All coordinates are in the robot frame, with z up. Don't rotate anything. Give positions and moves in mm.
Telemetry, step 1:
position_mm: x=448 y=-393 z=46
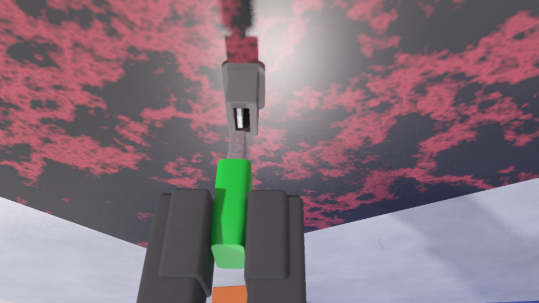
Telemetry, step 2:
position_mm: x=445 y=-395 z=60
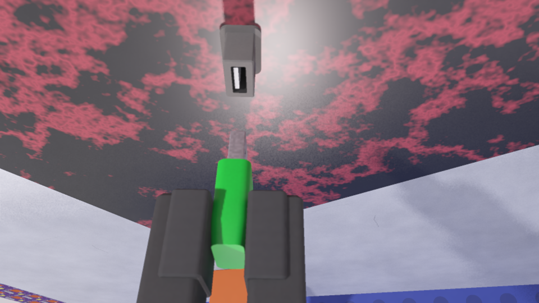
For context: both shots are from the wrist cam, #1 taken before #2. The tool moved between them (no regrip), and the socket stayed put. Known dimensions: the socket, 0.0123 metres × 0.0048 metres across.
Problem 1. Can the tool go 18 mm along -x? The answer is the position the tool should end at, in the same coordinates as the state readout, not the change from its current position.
x=427 y=-395 z=60
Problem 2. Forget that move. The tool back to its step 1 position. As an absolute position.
x=448 y=-393 z=46
